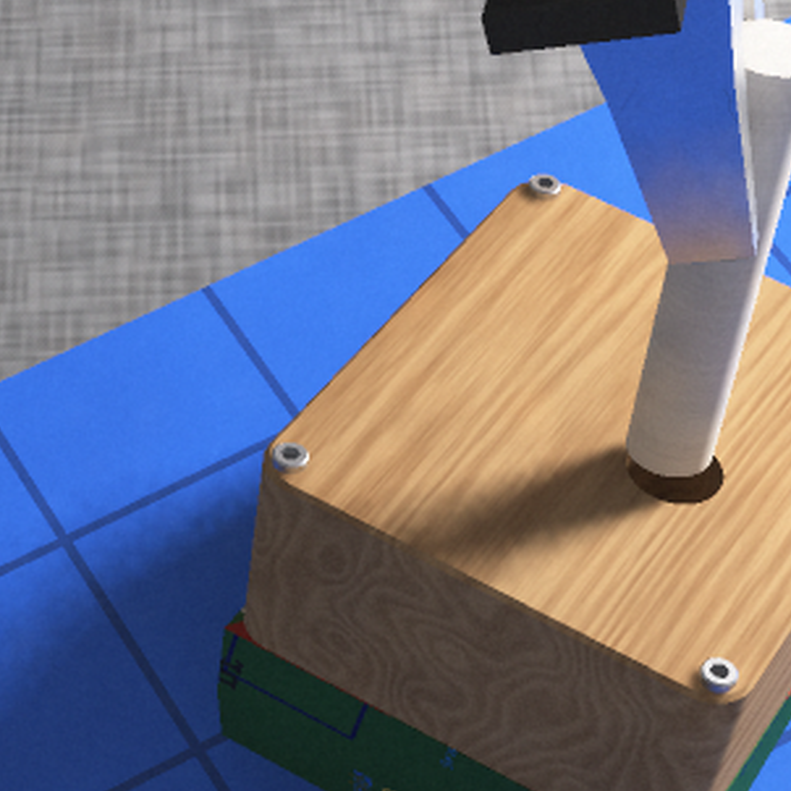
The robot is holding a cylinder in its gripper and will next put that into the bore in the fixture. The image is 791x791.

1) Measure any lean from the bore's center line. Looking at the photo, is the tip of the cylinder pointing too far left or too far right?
It's pointing too far right.
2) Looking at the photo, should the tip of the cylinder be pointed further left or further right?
It should be pointed further left.
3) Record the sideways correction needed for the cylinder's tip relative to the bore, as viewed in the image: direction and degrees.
Left, 2°
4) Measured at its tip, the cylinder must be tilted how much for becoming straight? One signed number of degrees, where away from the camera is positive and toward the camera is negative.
+2°
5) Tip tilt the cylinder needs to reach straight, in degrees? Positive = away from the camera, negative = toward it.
+2°
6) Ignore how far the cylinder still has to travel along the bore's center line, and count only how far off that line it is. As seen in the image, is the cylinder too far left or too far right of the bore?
Too far left
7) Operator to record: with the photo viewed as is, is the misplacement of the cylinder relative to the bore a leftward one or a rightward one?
Leftward
